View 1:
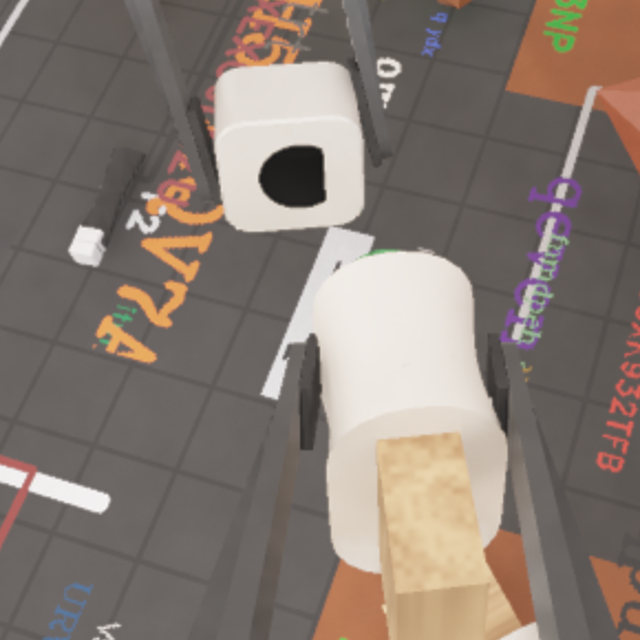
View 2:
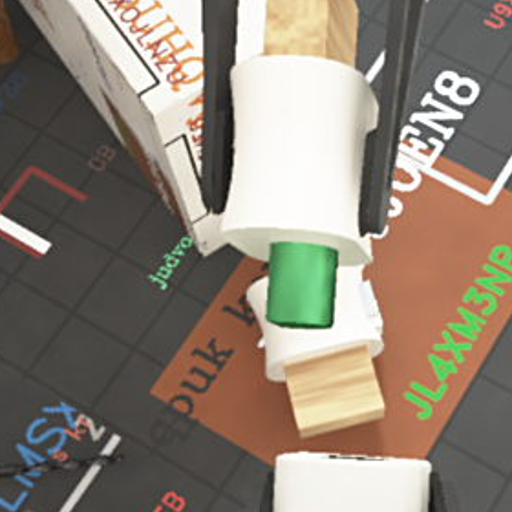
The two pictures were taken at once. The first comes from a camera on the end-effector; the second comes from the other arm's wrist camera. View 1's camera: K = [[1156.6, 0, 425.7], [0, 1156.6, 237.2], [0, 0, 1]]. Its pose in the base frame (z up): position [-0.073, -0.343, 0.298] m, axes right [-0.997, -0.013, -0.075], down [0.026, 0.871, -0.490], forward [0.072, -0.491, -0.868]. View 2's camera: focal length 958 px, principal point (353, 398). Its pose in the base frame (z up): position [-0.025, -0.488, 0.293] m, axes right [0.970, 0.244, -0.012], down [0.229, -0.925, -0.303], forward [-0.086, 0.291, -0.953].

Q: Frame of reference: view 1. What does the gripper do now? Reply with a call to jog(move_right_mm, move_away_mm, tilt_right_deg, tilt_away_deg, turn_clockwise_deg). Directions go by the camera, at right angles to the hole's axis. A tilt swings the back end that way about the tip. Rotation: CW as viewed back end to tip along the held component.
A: jog(-11.6, -4.1, 0, 0, 0)
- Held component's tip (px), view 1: (383, 279)
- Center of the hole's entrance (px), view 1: (300, 177)
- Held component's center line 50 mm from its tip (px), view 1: (425, 551)
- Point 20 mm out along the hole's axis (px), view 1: (307, 257)
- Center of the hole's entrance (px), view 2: (348, 458)
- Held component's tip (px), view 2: (294, 325)
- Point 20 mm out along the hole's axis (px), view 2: (355, 343)
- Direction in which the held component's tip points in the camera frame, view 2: [-0.06, 1.00, -0.02]
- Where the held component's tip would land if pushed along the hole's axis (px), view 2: (286, 453)
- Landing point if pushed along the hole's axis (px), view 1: (369, 187)
